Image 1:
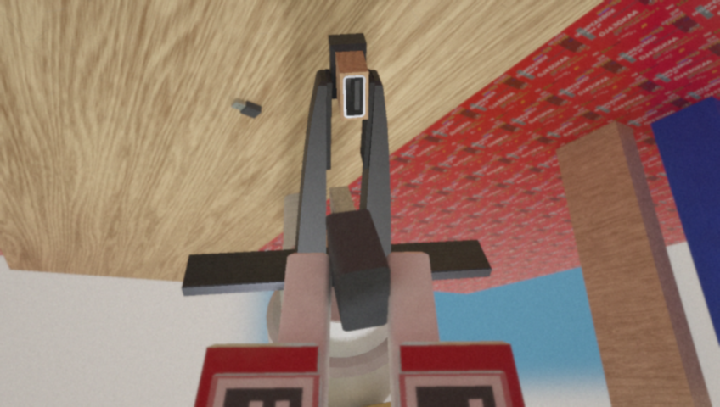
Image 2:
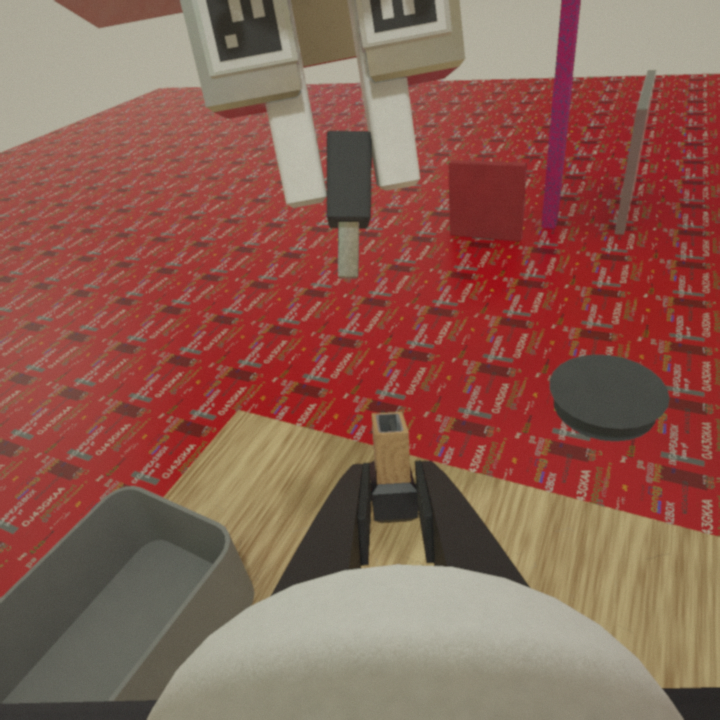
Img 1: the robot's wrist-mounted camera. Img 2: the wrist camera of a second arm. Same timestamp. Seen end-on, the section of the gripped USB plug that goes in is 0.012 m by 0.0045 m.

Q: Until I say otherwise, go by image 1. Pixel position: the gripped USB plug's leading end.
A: (339, 206)
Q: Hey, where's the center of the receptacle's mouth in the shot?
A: (354, 97)
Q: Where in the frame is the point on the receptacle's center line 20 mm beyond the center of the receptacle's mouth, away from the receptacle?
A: (363, 137)
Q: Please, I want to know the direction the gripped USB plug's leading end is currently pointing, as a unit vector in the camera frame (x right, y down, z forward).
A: [-0.20, -0.59, 0.78]
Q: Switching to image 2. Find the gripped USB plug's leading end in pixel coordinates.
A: (348, 278)
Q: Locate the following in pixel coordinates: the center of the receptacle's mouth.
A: (389, 422)
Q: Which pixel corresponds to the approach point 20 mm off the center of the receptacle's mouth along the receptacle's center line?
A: (385, 346)
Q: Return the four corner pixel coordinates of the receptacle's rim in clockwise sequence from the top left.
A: (377, 415), (397, 413), (401, 431), (380, 432)
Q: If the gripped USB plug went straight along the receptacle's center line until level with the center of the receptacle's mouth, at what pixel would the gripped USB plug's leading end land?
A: (357, 434)
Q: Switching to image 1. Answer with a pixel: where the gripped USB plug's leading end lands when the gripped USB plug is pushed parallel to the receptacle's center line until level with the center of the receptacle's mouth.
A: (327, 118)
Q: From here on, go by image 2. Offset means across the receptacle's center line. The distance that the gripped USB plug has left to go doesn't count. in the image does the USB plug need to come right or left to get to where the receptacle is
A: right
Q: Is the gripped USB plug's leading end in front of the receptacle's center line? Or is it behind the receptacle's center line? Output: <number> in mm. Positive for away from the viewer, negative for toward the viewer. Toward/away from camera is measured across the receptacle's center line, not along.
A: -7
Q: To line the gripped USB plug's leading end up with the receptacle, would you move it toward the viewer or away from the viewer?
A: away
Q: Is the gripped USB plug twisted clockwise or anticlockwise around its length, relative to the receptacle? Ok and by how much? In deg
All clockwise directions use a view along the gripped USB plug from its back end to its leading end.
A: 0°
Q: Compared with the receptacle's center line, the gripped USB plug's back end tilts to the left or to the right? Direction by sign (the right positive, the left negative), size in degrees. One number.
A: 4
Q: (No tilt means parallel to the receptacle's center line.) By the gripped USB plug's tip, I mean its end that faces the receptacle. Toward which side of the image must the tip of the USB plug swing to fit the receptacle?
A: Right
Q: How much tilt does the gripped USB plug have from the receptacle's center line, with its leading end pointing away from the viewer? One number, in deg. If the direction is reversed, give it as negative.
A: -7
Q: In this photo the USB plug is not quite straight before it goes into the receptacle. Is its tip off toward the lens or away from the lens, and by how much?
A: Toward the lens, 7°
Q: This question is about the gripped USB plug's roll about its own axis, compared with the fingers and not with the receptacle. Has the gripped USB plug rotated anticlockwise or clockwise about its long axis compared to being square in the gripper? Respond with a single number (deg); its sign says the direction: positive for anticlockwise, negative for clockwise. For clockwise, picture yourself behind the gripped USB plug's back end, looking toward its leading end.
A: 1
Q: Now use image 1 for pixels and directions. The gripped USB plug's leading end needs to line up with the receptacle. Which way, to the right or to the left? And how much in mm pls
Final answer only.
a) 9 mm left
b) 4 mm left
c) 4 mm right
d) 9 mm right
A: d
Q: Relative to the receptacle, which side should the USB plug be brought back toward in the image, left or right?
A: Right
